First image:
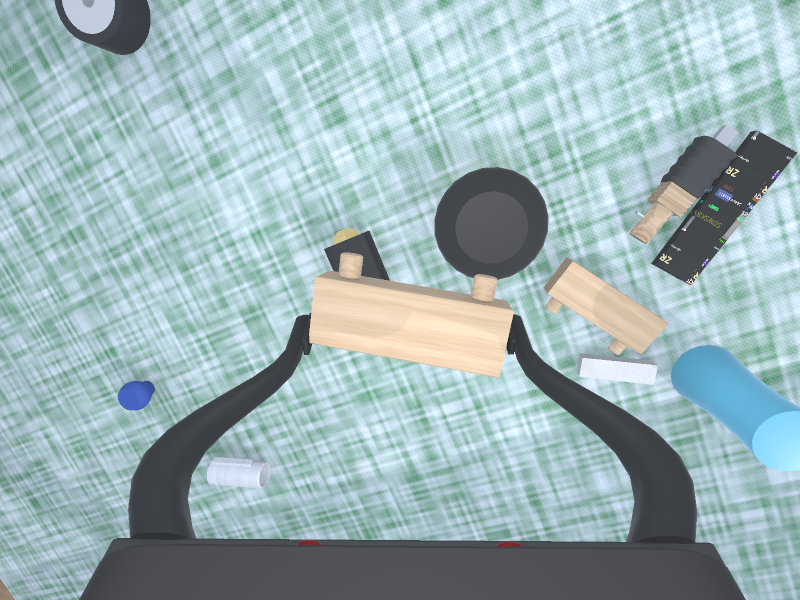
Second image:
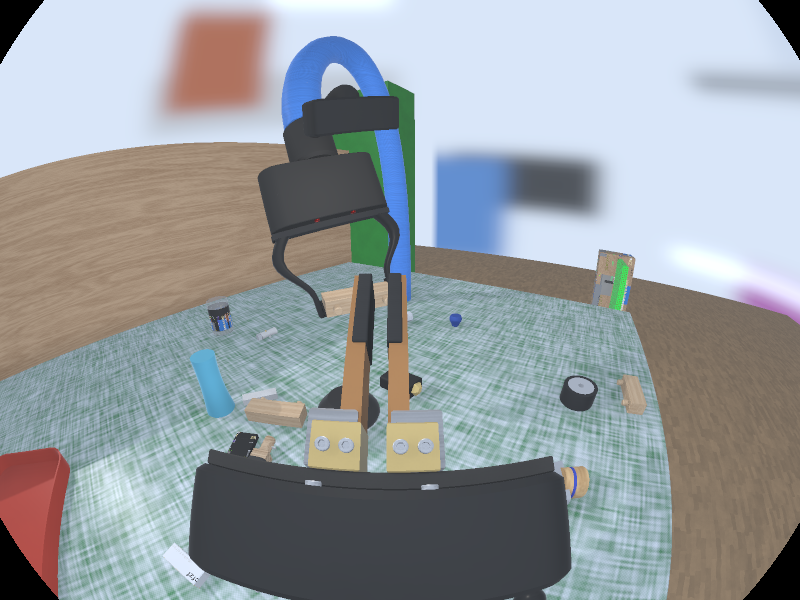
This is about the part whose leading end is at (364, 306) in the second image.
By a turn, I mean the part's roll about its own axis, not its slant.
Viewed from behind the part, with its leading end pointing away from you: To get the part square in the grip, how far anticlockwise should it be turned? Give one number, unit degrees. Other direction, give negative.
-5.4
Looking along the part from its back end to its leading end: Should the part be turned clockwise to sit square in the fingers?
Yes
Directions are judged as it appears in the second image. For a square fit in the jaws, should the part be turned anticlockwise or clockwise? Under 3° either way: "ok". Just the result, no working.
Anticlockwise
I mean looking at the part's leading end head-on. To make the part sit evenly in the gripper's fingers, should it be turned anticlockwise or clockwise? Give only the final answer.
Anticlockwise
